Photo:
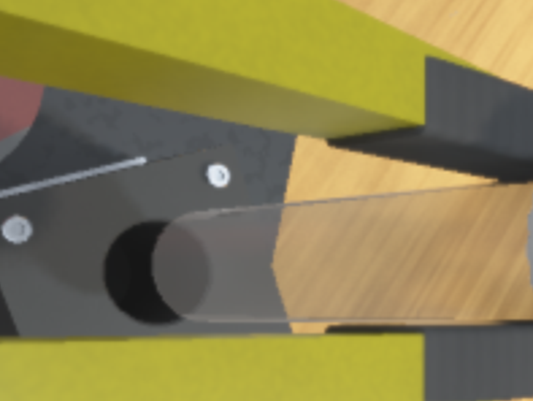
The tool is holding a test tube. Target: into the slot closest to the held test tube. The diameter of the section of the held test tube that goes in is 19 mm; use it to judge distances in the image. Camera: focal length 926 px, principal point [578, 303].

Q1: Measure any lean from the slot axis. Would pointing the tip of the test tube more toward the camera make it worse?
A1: Yes

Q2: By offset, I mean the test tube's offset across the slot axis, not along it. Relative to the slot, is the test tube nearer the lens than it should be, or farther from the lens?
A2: Nearer

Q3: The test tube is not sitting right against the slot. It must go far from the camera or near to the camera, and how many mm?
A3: Far from the camera, by 2.4 mm.

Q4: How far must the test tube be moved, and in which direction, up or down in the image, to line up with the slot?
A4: 0.8 mm down
